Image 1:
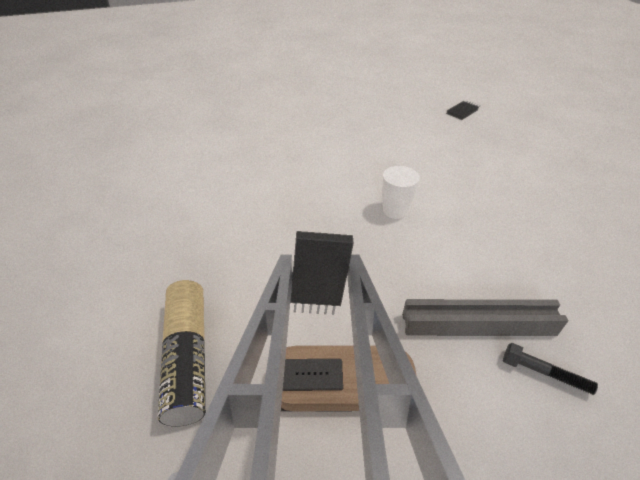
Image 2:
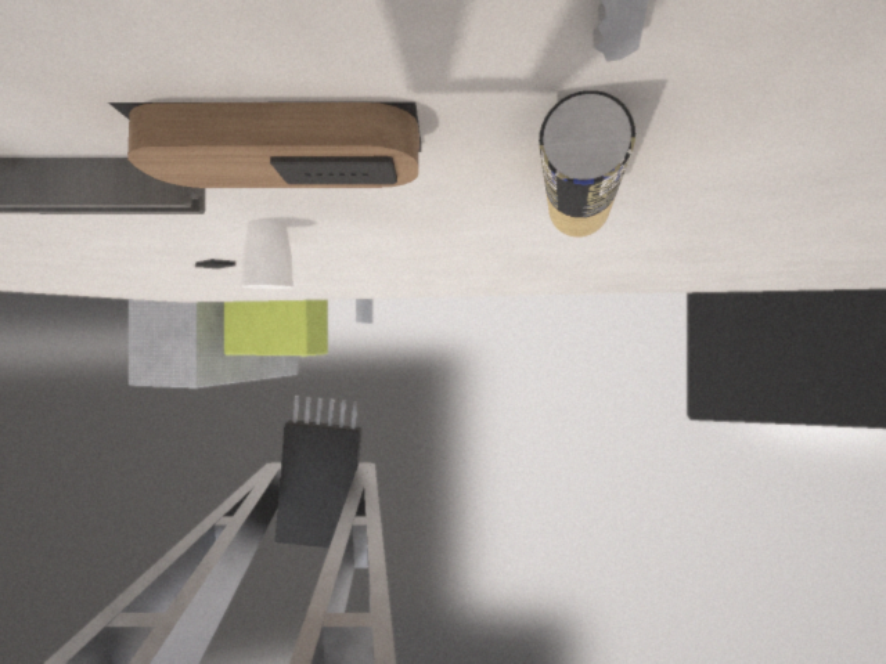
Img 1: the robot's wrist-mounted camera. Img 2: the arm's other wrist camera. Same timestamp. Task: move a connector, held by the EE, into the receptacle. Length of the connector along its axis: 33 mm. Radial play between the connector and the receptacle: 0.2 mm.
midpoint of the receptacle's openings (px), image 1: (311, 373)
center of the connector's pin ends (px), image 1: (313, 312)
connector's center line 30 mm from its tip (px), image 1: (323, 243)
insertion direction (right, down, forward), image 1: [0.00, 0.66, 0.76]
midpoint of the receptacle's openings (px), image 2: (336, 174)
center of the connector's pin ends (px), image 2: (326, 399)
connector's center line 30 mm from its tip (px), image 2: (314, 531)
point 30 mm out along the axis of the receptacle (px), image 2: (334, 307)
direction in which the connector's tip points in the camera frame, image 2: [0.10, -0.99, -0.09]
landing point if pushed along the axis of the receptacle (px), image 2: (329, 174)
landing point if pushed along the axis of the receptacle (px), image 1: (315, 374)

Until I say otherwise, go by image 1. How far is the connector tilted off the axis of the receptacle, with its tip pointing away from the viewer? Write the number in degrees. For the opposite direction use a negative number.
-10

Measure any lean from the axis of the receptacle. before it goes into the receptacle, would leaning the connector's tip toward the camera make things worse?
yes

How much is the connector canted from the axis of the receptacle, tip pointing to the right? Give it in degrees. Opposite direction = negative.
-6

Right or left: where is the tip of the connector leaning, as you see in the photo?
left

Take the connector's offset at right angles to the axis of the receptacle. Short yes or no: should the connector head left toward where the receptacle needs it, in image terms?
Yes

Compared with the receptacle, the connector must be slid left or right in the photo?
Left

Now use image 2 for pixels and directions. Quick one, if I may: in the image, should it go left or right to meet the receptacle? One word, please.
right

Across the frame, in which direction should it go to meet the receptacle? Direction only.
right

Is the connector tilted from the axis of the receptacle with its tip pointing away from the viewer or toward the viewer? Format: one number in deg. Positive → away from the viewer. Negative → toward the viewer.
-11

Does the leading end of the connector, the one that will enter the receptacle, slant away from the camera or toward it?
toward
